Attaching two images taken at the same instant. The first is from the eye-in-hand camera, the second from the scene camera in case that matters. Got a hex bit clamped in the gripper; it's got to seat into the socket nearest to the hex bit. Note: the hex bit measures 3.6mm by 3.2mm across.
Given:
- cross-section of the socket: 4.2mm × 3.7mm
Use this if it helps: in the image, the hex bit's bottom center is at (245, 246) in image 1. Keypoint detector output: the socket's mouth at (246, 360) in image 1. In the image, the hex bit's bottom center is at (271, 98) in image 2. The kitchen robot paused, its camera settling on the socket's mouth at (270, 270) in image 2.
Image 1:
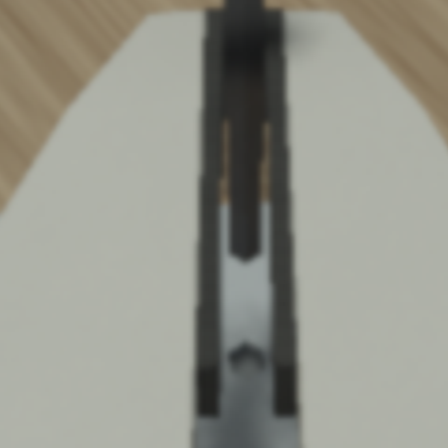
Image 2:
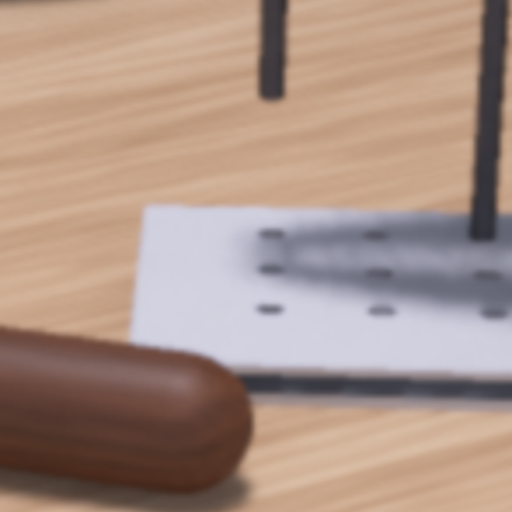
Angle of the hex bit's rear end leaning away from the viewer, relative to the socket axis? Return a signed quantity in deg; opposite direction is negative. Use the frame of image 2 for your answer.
0
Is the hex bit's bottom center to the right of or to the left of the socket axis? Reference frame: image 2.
left
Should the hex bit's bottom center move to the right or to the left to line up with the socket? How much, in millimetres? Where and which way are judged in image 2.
1 mm right
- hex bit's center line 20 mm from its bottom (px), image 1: (244, 136)
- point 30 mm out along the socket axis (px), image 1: (245, 224)
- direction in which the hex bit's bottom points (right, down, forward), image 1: [0.00, 0.63, 0.78]
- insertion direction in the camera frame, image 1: [0.00, 0.63, 0.78]
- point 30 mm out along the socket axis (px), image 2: (277, 57)
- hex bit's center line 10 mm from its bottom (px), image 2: (273, 25)
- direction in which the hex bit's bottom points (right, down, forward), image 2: [0.03, 0.92, 0.40]
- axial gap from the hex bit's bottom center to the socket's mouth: 24 mm
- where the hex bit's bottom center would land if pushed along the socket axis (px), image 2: (266, 269)
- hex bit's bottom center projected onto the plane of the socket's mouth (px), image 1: (246, 354)
